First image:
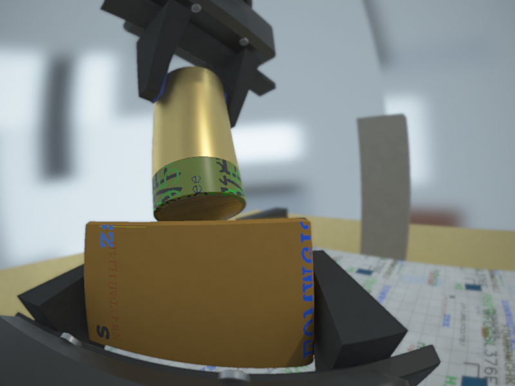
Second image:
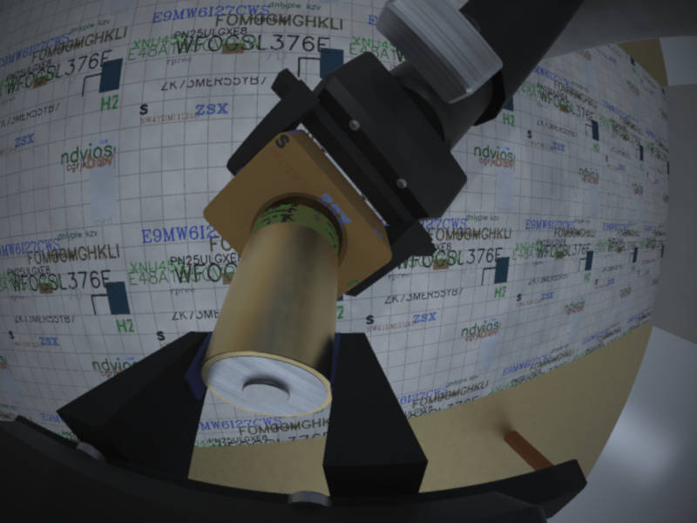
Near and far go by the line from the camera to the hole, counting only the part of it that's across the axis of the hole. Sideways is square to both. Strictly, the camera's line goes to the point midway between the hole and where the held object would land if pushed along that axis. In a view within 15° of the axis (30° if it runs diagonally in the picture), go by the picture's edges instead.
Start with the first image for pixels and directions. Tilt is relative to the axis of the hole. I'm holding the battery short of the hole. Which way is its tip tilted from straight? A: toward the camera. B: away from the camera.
A
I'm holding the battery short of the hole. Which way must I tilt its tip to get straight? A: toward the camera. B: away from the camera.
B
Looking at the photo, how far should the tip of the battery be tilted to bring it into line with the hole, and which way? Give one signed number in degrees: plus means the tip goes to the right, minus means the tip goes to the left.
-8°
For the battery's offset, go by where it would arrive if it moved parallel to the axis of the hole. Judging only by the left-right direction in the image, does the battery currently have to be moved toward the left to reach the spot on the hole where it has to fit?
Yes
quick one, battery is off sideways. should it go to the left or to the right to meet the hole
to the left
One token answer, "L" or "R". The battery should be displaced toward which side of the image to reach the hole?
L
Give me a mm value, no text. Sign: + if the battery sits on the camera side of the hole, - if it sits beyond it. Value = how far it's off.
2
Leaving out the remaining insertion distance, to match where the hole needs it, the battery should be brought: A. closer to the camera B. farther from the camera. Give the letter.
B
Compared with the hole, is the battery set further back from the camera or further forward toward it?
Further forward
